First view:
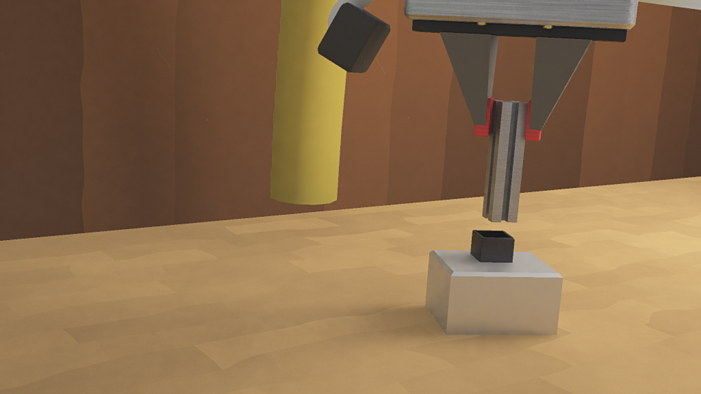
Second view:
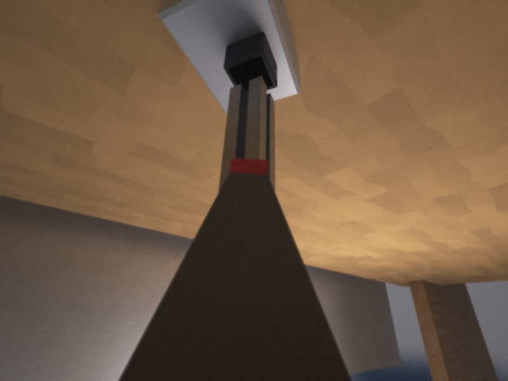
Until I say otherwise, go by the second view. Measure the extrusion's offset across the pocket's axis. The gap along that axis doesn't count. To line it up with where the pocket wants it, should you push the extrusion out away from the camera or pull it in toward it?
Pull in
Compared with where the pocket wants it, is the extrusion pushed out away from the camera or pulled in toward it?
Pushed out
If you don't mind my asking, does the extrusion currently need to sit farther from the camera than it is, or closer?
closer
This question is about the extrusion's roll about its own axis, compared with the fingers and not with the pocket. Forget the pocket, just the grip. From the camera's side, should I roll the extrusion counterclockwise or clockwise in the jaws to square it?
clockwise
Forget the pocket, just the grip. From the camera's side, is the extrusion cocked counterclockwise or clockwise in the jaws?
counterclockwise
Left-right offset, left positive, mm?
-1.2 mm
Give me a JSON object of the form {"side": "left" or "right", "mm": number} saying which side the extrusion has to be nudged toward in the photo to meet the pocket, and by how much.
{"side": "left", "mm": 1.2}
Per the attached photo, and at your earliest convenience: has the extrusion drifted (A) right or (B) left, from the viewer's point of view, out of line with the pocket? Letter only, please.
A
